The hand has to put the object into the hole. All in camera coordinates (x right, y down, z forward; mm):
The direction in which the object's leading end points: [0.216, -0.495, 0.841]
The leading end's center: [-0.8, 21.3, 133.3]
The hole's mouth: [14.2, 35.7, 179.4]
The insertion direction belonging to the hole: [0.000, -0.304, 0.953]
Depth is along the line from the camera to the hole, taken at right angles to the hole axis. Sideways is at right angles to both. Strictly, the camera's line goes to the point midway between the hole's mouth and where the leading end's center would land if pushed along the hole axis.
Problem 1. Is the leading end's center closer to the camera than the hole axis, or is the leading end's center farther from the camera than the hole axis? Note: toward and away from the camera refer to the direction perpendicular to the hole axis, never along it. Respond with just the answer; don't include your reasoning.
closer
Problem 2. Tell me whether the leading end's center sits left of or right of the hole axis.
left
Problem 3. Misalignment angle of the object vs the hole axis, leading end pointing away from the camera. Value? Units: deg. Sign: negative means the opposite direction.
-12
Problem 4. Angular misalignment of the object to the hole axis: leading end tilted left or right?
right
